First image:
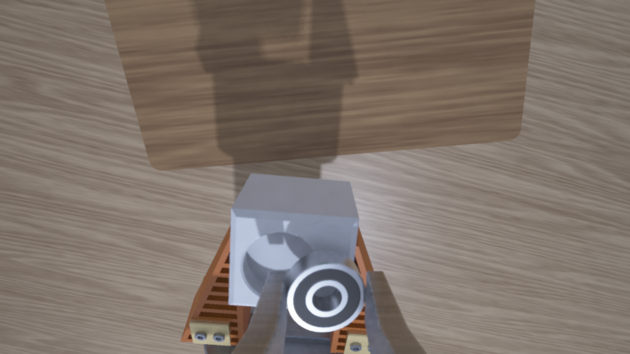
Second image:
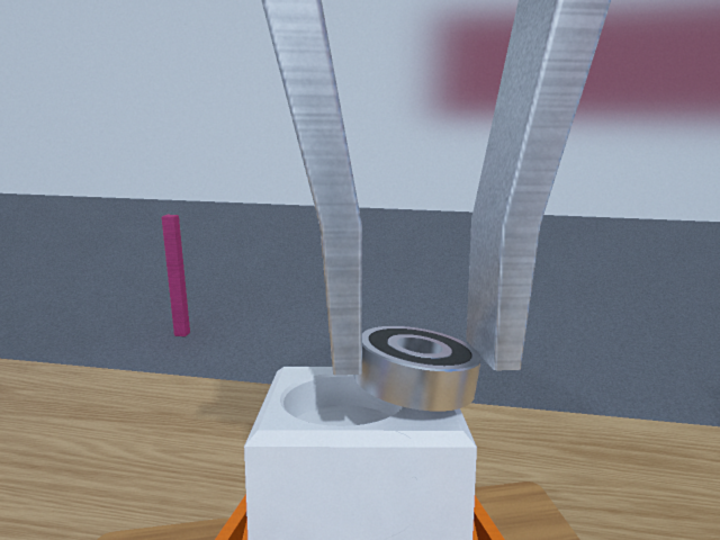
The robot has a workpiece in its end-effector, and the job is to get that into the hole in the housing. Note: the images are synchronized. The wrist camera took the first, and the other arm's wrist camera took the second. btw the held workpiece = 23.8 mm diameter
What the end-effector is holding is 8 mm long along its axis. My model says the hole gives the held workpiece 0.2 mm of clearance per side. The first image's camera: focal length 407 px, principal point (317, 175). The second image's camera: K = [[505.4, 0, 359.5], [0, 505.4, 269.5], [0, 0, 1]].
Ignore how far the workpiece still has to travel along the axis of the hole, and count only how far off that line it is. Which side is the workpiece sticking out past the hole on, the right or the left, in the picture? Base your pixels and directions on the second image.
right

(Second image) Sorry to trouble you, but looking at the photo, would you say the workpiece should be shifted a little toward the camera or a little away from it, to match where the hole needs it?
away

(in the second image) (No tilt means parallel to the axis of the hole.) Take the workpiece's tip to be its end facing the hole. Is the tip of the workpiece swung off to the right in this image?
No.

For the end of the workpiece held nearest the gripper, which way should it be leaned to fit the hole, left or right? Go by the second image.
left

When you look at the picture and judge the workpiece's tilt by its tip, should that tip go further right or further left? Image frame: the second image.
The tip should go further right.
